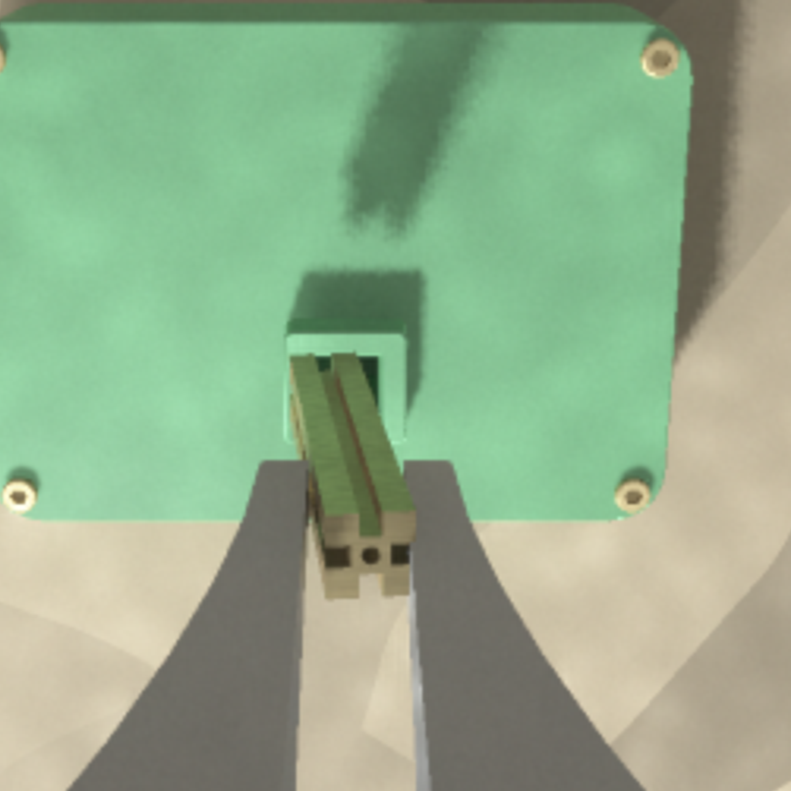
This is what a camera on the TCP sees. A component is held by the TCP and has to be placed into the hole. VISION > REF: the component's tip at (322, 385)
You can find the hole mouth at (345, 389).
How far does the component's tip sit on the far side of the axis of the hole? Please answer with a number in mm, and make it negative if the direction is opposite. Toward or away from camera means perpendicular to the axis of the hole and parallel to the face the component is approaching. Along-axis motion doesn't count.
-5
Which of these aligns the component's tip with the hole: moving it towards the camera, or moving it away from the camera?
away
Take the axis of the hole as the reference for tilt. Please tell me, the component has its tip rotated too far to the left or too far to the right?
Too far to the left.
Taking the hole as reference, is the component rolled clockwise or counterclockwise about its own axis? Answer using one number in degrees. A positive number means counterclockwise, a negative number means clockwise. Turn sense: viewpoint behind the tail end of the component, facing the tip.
0
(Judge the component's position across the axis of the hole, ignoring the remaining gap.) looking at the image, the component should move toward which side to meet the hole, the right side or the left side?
the right side
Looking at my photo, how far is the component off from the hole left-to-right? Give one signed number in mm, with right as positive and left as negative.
-4 mm
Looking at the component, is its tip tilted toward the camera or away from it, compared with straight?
away
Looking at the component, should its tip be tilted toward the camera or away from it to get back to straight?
toward
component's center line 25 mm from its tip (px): (339, 444)
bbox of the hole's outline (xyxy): [311, 357, 379, 420]
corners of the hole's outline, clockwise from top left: (311, 357), (379, 357), (379, 420), (312, 420)
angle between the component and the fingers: 11 deg
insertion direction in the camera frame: [0.00, -0.29, 0.96]
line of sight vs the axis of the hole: 22 deg
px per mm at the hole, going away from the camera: 5.9
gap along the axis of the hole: 11 mm
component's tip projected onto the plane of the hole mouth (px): (324, 359)
